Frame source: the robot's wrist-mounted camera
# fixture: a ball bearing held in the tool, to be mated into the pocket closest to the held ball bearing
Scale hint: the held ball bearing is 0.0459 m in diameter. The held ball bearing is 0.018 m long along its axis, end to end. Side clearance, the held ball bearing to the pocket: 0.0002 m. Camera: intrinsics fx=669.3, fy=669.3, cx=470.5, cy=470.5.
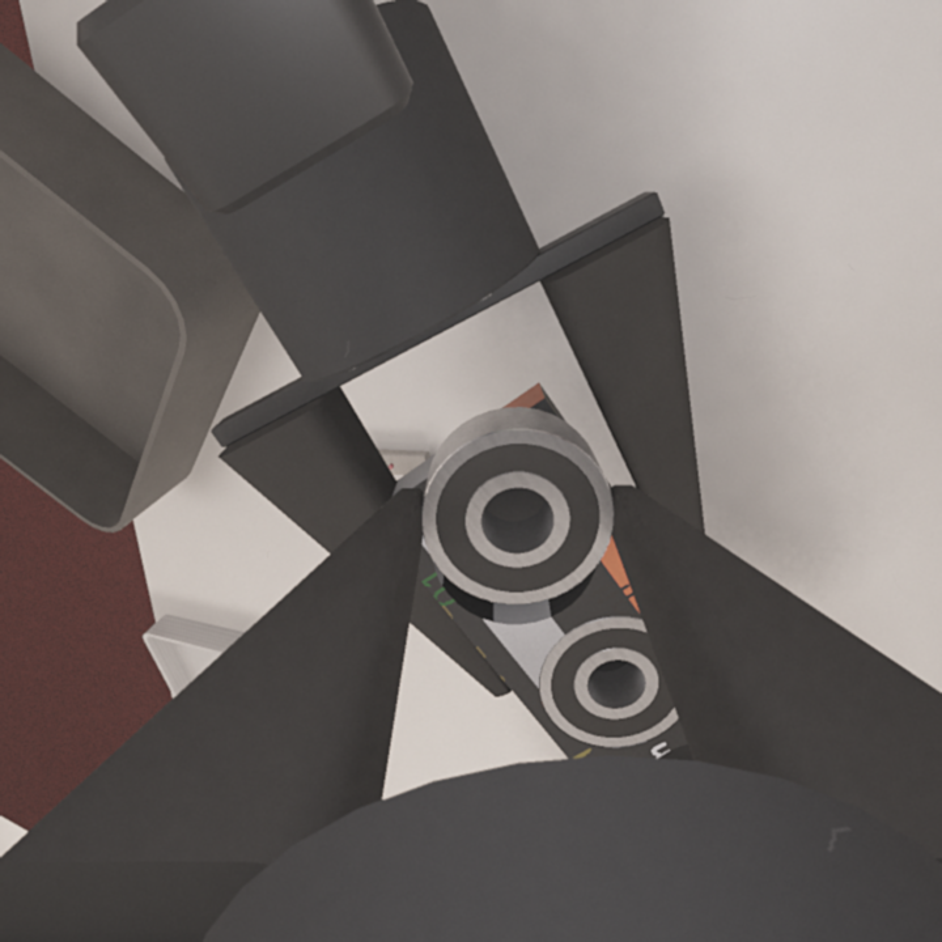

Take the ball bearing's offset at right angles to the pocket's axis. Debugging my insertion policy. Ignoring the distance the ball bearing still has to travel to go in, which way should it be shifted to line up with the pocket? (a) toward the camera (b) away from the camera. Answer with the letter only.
b

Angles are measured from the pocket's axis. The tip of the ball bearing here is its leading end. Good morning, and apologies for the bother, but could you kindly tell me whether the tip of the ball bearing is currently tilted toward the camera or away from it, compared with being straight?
Toward

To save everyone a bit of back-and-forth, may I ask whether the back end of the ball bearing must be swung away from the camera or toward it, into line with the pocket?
Toward
